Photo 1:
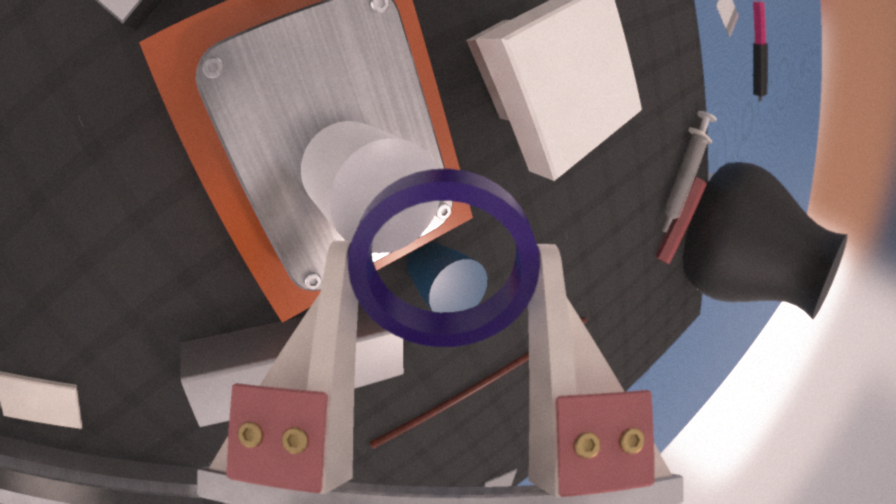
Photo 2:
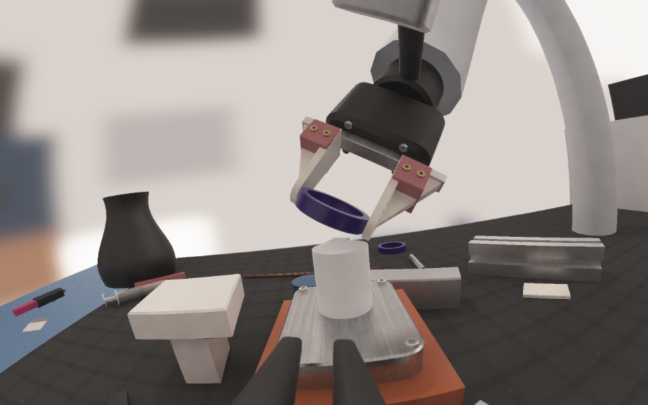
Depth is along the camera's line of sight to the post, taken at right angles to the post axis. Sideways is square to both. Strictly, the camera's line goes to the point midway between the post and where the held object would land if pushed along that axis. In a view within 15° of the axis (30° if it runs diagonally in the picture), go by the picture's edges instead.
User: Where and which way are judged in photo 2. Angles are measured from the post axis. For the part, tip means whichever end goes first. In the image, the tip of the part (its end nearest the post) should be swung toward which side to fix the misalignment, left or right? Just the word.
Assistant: right

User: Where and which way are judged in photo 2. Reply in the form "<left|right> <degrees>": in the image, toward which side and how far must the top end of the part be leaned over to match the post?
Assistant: left 29

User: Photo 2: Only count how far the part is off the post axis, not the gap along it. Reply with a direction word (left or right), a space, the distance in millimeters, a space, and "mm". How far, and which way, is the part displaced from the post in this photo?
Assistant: left 3.5 mm

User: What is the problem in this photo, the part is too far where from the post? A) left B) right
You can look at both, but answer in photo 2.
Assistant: A

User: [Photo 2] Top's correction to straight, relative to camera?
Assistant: 7° away from the camera.

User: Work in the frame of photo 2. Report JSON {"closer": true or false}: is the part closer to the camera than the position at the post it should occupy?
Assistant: {"closer": false}
